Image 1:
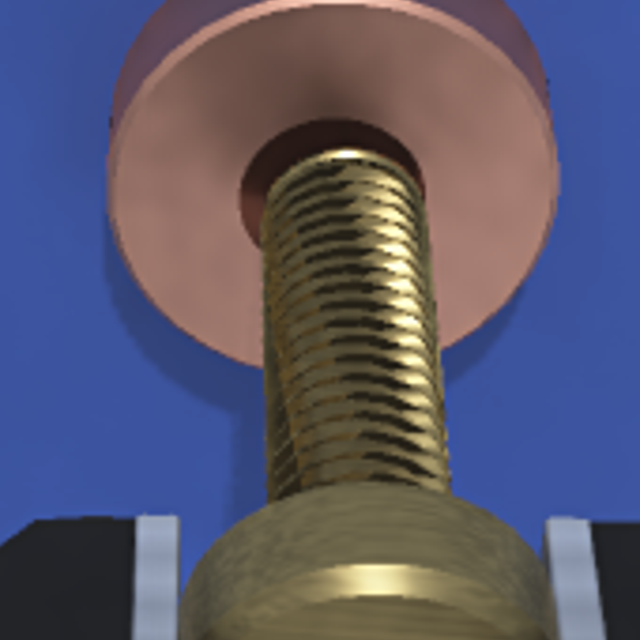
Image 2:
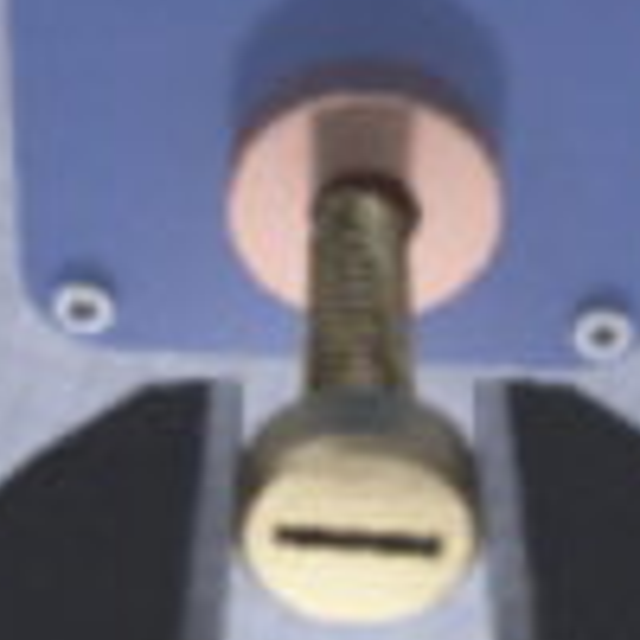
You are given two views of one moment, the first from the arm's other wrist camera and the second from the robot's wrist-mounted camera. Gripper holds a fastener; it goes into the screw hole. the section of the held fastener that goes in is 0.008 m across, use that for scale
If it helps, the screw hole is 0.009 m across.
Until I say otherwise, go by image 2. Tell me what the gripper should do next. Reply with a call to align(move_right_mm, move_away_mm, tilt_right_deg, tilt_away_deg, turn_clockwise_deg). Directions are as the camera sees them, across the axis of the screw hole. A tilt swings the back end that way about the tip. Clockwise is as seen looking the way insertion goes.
align(0.5, -0.4, 0, 3, 0)
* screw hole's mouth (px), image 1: (332, 199)
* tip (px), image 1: (343, 213)
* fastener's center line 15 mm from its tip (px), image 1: (354, 415)
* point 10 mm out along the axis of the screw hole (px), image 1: (337, 320)
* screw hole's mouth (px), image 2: (364, 215)
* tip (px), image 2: (358, 232)
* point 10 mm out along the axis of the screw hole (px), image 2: (366, 294)
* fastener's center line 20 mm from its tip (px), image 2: (358, 397)
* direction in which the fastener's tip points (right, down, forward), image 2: [0.00, -0.50, 0.86]
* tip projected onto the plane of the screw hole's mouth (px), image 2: (358, 219)
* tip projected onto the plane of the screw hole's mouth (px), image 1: (342, 193)
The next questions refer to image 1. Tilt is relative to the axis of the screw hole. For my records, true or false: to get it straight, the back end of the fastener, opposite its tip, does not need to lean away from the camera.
True
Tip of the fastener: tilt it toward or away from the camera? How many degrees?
Away, 3°
